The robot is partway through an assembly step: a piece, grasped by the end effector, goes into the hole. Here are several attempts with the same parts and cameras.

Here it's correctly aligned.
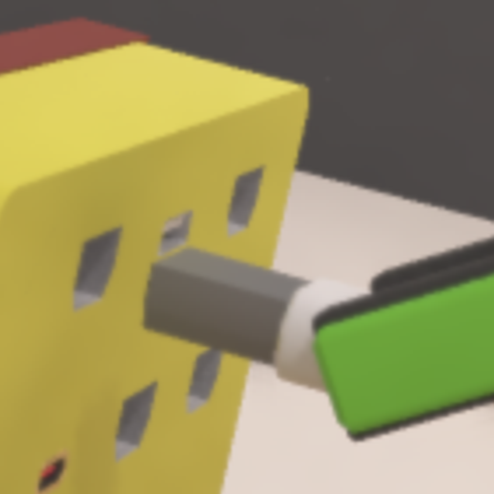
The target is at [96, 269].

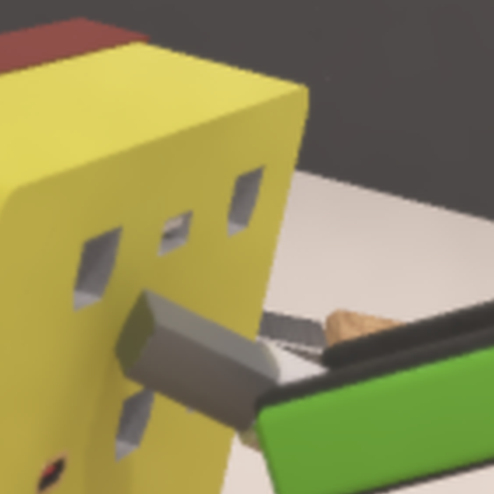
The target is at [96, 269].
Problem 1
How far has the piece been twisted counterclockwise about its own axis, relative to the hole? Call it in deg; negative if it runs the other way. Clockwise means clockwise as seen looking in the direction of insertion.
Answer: -0.8

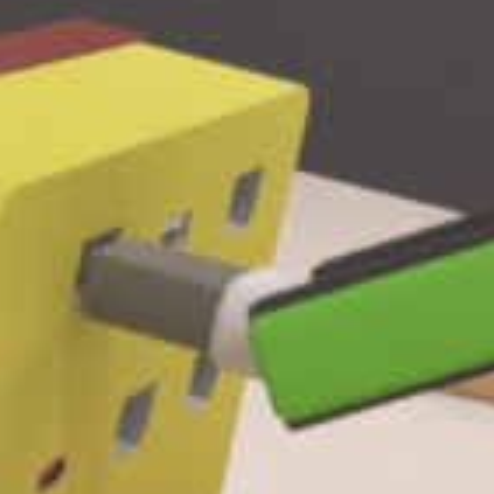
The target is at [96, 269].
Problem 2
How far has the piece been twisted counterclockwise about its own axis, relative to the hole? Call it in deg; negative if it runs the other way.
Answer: 0.0

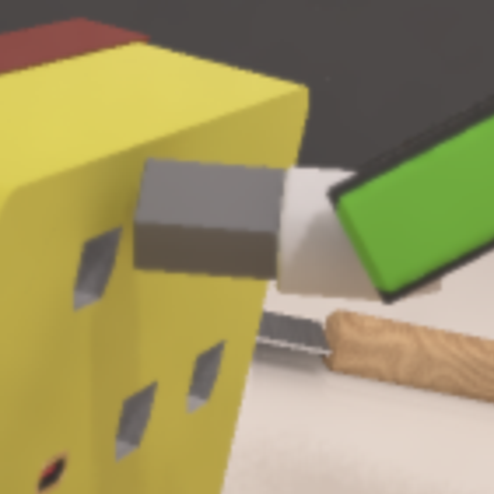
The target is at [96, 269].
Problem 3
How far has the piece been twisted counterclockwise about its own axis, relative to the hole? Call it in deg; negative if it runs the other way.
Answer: +24.1

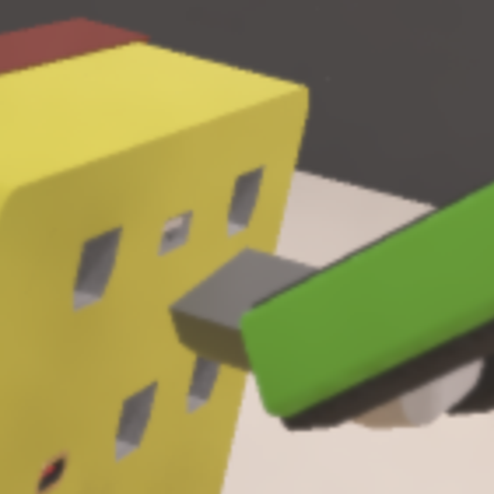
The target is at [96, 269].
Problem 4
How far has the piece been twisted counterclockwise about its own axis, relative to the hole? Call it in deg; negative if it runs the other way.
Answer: +30.3

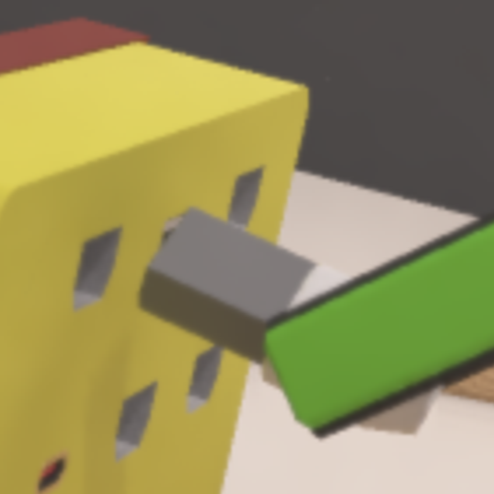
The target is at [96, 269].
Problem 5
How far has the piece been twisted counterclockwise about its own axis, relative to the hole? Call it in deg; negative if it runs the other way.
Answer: +25.2

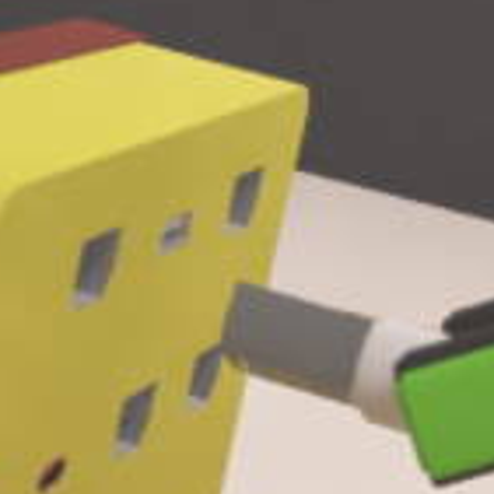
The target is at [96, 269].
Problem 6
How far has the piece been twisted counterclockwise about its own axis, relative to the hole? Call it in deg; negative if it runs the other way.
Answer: -24.6
